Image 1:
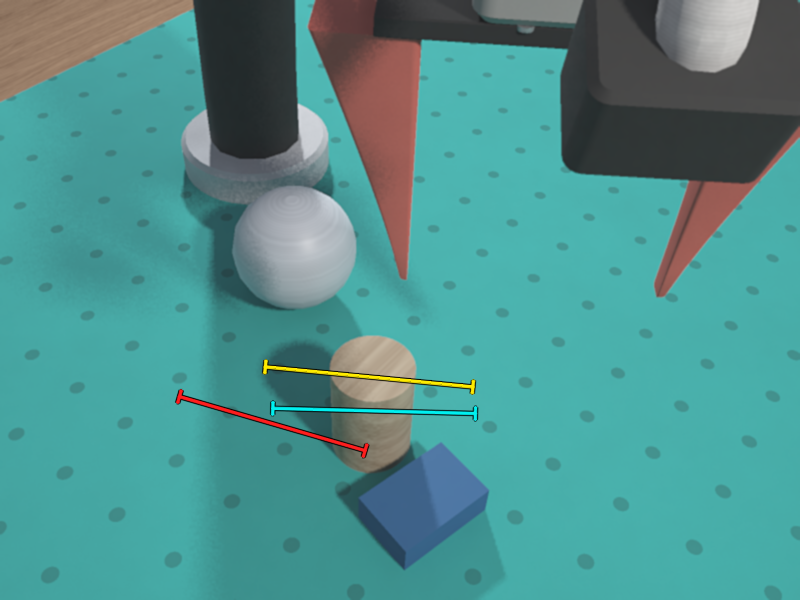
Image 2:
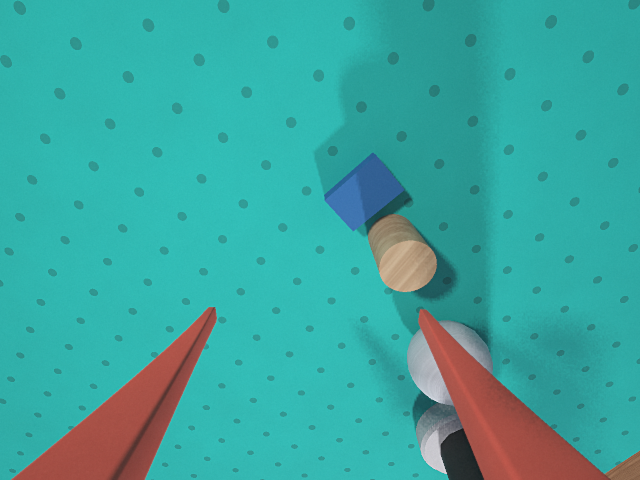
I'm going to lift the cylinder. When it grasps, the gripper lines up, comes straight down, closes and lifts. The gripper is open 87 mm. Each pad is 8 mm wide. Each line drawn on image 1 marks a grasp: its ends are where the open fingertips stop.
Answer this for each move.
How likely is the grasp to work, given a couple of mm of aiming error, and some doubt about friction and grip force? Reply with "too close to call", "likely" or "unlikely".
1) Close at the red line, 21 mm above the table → unlikely
